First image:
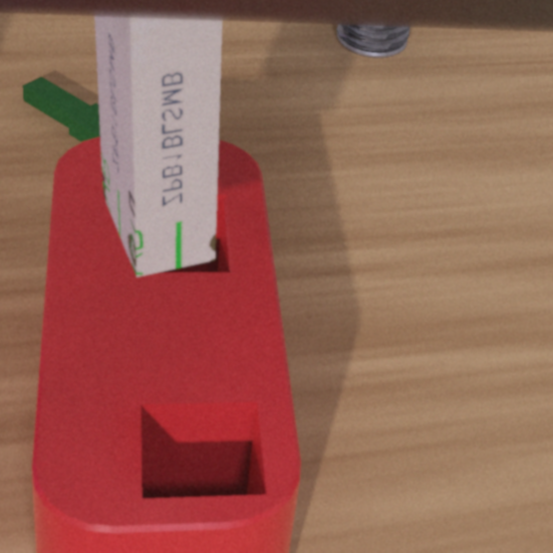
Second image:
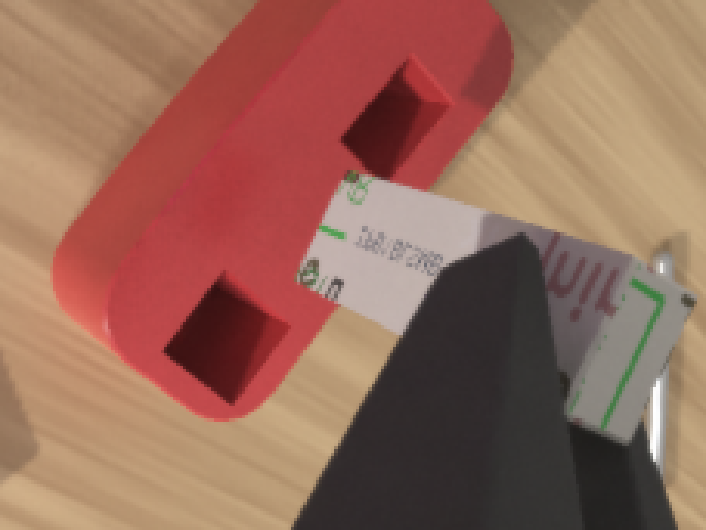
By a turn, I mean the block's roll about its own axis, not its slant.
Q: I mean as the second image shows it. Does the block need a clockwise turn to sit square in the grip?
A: yes
